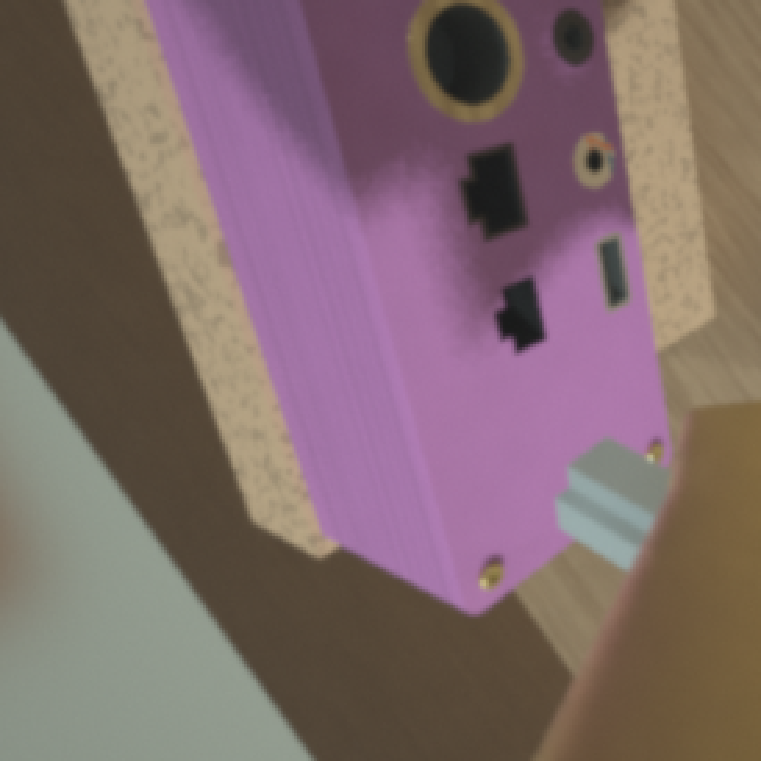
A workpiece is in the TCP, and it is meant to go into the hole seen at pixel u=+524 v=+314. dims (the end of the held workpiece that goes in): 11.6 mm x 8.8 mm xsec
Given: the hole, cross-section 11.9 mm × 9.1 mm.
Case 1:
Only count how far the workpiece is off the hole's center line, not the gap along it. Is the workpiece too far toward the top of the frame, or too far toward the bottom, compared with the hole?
Too far toward the bottom
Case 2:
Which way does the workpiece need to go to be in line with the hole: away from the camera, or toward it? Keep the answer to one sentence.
It needs to go away from the camera.
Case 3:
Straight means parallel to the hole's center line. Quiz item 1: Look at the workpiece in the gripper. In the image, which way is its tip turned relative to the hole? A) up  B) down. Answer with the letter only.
A
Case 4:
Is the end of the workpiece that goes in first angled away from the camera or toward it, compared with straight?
toward
